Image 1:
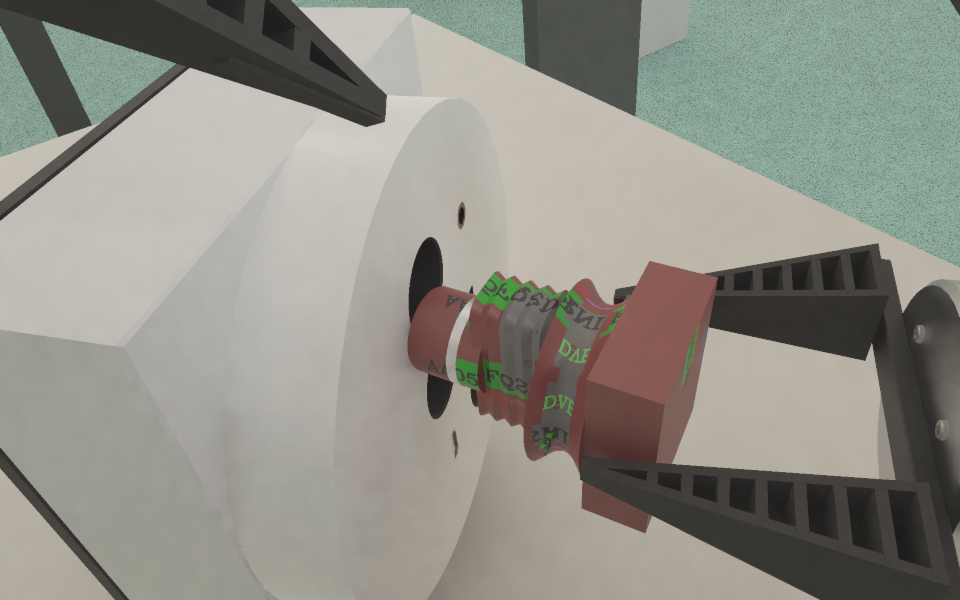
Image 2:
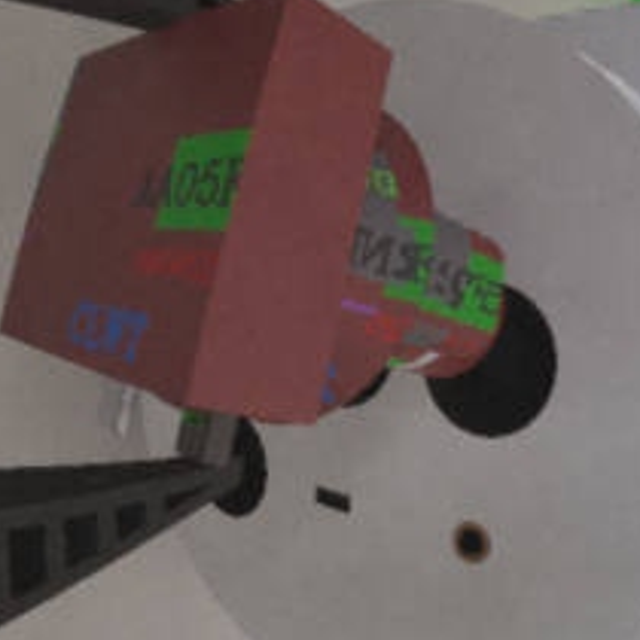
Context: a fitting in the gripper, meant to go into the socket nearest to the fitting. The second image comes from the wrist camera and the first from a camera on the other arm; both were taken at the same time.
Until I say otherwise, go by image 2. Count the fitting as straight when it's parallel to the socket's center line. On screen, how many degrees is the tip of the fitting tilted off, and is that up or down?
12°, down

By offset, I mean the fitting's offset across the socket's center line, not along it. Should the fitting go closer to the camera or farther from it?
Closer

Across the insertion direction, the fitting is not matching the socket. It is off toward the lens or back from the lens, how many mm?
Back from the lens, 6.5 mm.

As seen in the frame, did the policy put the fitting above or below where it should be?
Above

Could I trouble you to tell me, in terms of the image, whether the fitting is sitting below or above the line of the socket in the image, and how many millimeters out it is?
Above, 11.3 mm
